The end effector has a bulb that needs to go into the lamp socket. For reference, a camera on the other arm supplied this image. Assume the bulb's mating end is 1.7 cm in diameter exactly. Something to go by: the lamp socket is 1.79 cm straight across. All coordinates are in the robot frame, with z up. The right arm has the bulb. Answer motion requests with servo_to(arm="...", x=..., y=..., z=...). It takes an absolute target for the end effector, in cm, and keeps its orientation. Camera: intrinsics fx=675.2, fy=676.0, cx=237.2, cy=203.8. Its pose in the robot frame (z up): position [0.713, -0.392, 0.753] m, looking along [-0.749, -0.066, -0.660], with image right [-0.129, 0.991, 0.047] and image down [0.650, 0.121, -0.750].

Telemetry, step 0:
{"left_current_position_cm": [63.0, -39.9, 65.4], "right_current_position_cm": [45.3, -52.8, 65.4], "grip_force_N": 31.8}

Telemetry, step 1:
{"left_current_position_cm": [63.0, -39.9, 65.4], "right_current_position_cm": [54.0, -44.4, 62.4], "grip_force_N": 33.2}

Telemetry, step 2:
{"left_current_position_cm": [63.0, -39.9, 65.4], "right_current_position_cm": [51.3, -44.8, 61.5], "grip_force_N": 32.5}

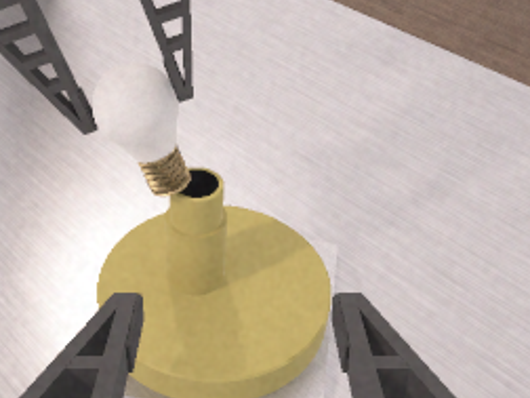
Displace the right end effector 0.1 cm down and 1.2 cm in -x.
servo_to(arm="right", x=50.1, y=-44.8, z=61.4)
